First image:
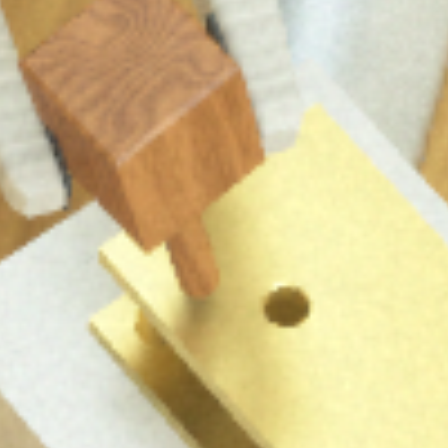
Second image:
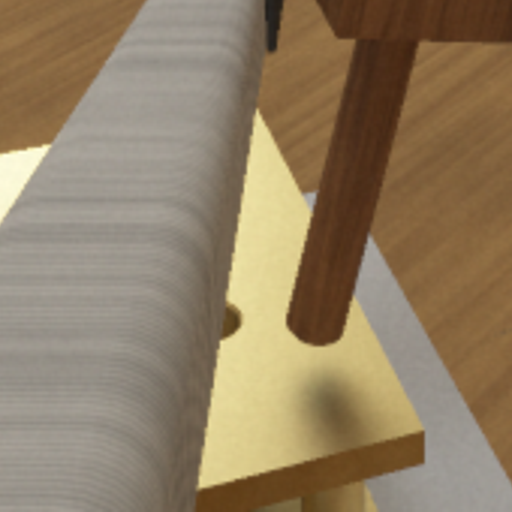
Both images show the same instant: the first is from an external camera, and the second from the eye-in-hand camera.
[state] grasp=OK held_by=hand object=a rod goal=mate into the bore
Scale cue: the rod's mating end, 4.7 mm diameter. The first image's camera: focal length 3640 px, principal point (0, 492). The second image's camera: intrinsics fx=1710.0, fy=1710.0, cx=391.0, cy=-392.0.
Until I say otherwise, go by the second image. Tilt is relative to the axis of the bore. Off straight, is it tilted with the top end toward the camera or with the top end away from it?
Top toward

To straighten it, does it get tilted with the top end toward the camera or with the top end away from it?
Top away

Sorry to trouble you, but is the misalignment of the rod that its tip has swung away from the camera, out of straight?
Yes

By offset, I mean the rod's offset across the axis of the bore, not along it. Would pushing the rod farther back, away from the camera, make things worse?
No

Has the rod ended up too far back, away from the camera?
No

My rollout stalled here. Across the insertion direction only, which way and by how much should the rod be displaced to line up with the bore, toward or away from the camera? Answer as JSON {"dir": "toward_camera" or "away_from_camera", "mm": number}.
{"dir": "away_from_camera", "mm": 5.4}

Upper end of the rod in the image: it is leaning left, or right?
right

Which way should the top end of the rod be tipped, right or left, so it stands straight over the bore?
It should be tipped left.

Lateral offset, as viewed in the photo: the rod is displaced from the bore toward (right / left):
Right

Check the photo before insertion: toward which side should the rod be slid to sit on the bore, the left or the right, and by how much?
The left, 8.2 mm

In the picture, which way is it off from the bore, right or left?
right
